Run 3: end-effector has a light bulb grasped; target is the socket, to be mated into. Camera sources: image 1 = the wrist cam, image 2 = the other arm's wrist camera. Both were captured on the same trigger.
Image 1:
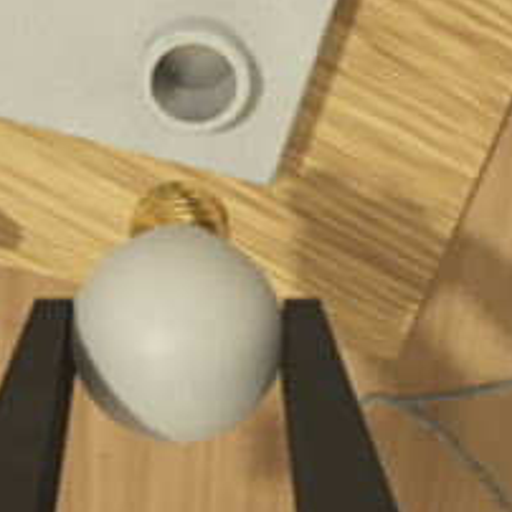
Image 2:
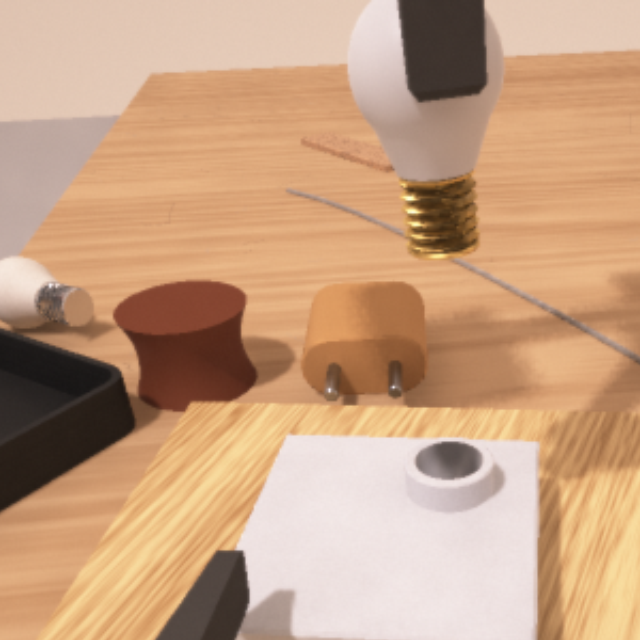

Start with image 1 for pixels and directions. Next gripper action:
Swing the light bulb's rear end 4° to the far side, pivoting on its leading end. Then guide it straight in.
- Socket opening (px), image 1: [193, 84]
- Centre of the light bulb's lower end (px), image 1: [179, 222]
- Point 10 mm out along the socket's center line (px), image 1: [191, 108]
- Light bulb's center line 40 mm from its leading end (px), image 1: [176, 382]
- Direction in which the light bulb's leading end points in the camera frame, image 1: [0.00, -0.46, 0.89]
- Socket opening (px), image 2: [449, 460]
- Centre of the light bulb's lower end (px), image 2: [443, 248]
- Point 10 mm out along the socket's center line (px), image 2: [447, 420]
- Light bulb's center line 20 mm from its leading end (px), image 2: [432, 132]
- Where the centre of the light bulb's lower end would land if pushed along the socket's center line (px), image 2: [450, 460]
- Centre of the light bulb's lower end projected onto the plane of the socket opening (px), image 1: [191, 85]
